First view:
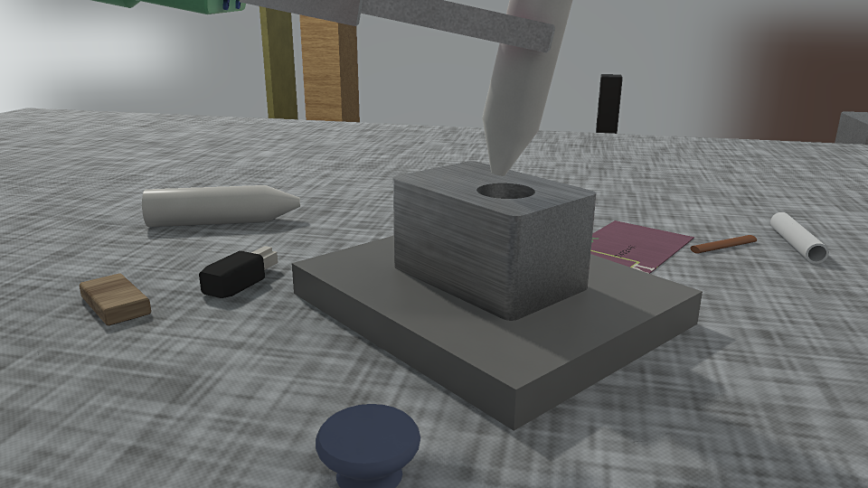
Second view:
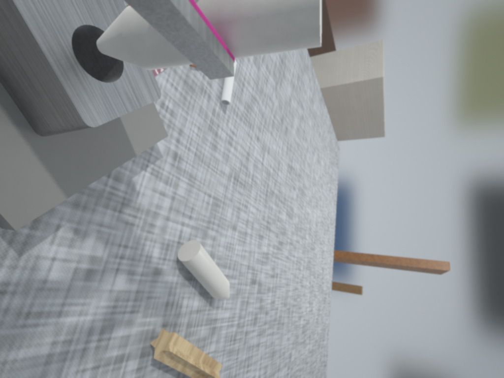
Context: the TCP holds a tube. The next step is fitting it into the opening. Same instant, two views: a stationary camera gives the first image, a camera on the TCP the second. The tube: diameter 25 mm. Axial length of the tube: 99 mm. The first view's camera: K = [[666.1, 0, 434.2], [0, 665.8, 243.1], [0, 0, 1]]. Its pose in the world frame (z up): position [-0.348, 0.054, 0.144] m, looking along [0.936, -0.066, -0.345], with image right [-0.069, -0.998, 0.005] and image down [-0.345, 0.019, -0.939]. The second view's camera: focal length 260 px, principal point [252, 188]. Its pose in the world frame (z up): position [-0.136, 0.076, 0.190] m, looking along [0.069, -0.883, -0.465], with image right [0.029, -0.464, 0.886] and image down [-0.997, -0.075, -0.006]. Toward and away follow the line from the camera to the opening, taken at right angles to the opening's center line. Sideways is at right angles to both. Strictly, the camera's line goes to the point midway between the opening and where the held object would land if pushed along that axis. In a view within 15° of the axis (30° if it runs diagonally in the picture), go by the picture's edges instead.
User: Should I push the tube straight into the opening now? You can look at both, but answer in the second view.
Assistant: No. Tilt the tube's rear end 8° toward the top of the picture and 8° to the near side, pivoting on its tip. Shift the tube 2.6 mm toward the bottom of the picture and 2.8 mm to the far side. Then guide it straight in.
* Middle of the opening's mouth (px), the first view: [505, 190]
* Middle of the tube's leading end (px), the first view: [498, 173]
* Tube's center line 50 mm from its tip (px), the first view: [526, 59]
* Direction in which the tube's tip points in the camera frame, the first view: [-0.21, 0.92, 0.33]
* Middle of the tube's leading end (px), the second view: [102, 46]
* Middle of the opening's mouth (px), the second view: [99, 54]
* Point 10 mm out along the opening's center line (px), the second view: [112, 49]
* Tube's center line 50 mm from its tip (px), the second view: [198, 29]
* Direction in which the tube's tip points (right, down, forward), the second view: [-0.96, -0.01, 0.28]
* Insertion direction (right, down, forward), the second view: [-0.89, 0.01, 0.46]
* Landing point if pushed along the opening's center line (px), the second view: [92, 50]
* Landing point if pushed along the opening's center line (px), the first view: [497, 190]
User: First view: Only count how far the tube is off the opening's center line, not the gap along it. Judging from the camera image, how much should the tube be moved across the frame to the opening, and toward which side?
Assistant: 3.7 mm toward the right
